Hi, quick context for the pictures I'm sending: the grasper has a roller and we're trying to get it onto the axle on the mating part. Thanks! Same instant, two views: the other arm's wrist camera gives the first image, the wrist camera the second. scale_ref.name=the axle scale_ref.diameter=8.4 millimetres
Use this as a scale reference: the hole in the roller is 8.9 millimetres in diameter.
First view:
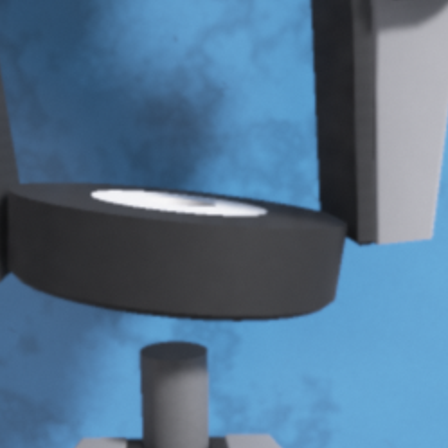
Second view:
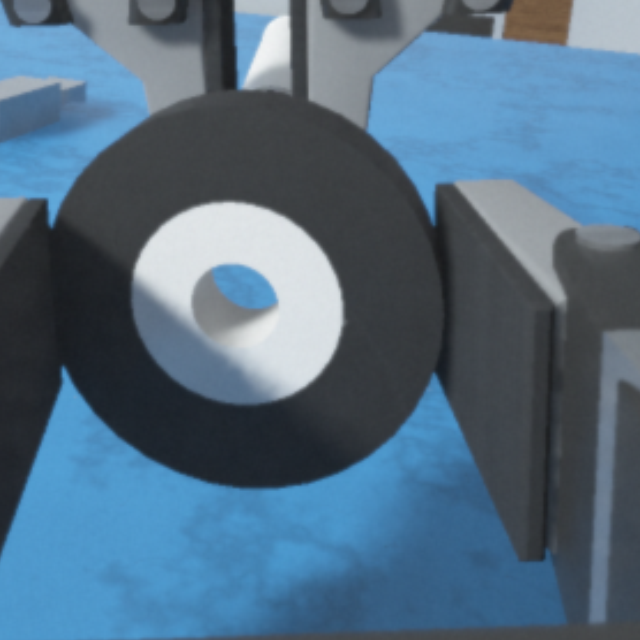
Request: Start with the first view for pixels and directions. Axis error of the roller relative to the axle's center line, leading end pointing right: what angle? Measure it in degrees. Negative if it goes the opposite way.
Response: -7
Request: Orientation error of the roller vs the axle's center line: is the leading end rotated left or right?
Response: Left
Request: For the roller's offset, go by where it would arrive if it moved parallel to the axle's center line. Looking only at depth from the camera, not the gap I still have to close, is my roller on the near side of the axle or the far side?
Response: It's on the far side.
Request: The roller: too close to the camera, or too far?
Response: Too far
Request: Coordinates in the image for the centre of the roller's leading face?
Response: (172, 280)
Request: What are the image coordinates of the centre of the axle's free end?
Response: (173, 350)
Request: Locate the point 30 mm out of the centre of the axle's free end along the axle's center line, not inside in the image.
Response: (168, 85)
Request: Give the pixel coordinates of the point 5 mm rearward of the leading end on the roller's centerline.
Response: (176, 240)
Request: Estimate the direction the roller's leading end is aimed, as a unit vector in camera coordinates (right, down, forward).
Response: [-0.10, 0.94, 0.33]
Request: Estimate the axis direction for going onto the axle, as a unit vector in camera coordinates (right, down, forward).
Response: [0.02, 0.94, 0.33]
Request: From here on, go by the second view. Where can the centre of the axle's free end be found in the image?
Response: (255, 207)
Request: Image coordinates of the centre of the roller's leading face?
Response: (252, 270)
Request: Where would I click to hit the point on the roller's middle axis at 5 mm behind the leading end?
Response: (243, 287)
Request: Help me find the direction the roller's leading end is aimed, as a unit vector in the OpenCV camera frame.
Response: [0.20, -0.21, 0.96]
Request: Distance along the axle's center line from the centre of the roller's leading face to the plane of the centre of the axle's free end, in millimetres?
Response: 8 mm
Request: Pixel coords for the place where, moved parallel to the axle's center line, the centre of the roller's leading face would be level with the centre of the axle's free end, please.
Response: (256, 245)
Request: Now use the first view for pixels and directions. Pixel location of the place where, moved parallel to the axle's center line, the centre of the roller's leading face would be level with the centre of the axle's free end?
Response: (173, 340)
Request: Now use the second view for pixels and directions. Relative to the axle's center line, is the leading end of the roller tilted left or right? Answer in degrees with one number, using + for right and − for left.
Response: 7
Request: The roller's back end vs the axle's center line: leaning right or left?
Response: Left
